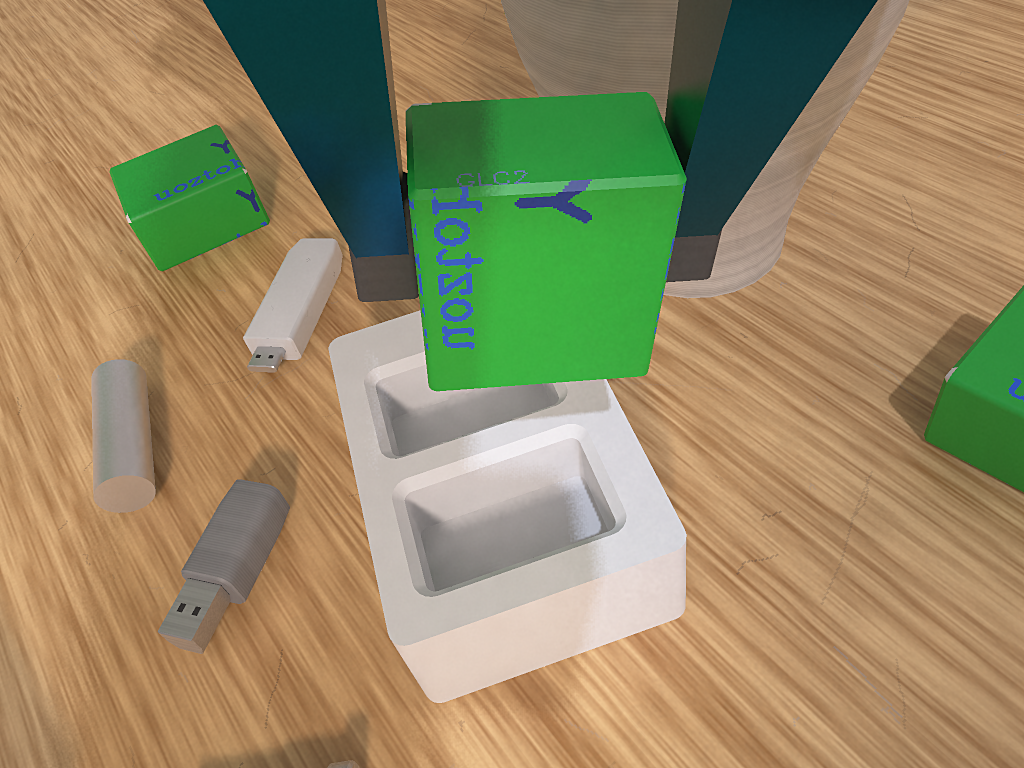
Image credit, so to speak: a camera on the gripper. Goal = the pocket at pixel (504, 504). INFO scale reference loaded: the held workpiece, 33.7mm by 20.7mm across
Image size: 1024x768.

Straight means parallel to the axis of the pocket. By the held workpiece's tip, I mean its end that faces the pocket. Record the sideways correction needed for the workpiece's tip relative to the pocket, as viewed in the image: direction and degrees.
Right, 9°

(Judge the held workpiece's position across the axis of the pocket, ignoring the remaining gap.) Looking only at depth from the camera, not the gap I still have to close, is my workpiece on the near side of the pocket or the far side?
It's on the far side.

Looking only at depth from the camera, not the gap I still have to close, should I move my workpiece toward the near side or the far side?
Toward the near side.

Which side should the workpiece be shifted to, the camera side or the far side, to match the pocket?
The camera side, 10.3 mm.

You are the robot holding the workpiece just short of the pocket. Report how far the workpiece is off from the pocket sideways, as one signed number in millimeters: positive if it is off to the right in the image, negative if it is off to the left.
+11.1 mm

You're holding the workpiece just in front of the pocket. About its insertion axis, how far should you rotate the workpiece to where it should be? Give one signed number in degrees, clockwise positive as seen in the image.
-11°

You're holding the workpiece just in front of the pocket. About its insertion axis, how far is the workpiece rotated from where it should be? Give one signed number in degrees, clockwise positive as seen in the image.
+11°

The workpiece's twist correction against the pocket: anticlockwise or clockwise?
The twist correction is anticlockwise.

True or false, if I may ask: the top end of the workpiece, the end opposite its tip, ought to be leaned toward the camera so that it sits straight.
False
